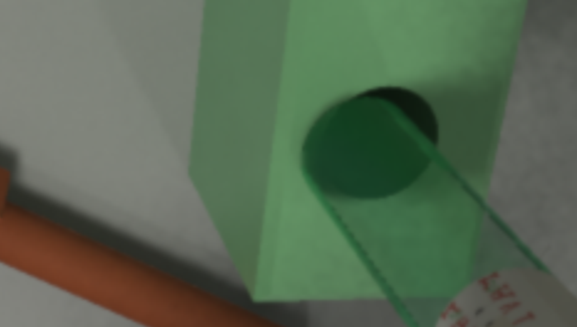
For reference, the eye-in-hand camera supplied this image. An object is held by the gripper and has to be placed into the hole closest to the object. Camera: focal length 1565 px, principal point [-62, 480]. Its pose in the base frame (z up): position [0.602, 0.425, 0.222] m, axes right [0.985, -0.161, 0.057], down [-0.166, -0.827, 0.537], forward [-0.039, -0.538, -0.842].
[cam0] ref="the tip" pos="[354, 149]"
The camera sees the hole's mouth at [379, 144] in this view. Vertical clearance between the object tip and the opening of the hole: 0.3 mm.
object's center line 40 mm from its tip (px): [477, 300]
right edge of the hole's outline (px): [437, 142]
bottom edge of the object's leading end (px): [347, 197]
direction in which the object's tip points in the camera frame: [-0.08, -0.55, 0.83]
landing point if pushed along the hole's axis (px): [353, 148]
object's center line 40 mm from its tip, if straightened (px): [468, 295]

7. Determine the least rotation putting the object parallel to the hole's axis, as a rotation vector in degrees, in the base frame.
[-1, -1, 0]

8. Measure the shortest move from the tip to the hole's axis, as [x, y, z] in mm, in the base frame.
[3.1, 0.0, 0.0]

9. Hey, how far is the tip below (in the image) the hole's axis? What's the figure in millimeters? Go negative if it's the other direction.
0.5

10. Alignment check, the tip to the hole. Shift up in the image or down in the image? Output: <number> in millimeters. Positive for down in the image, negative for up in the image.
-0.5

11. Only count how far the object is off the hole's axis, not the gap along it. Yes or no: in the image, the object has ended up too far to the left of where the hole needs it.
Yes

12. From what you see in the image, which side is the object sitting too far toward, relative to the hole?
The left

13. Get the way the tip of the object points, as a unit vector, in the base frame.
[-0.02, 0.02, -1.00]

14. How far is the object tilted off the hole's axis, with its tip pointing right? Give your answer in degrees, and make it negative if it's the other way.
-1

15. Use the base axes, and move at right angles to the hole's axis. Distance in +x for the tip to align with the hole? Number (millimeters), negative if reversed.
3.1
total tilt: 2°
